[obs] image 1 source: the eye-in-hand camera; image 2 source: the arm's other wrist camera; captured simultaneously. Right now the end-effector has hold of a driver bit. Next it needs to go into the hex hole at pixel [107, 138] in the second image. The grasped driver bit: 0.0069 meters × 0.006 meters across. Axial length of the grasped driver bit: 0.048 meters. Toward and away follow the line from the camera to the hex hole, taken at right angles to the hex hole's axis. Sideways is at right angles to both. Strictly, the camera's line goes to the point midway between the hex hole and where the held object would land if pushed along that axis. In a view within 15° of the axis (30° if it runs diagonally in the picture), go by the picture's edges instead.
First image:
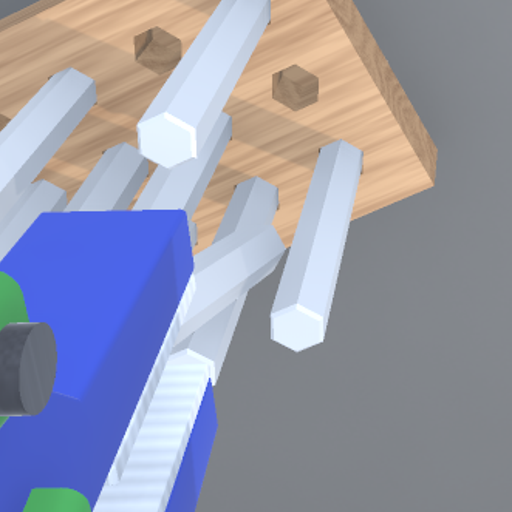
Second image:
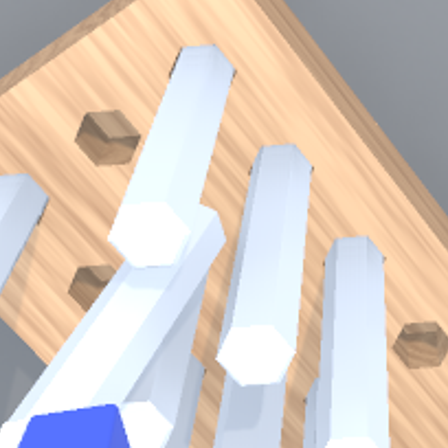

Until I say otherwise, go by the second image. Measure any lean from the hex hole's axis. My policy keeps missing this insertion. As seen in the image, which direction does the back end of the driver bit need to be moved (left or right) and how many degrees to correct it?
Right, 12 degrees

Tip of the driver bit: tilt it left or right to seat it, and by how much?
Left by 12°

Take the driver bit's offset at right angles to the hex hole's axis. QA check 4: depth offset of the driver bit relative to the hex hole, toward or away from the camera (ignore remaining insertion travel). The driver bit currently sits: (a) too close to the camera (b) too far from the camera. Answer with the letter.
a

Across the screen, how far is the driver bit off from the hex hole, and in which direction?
11.4 mm to the right

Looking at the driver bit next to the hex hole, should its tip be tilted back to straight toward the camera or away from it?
Its tip should be tilted back away from the camera.
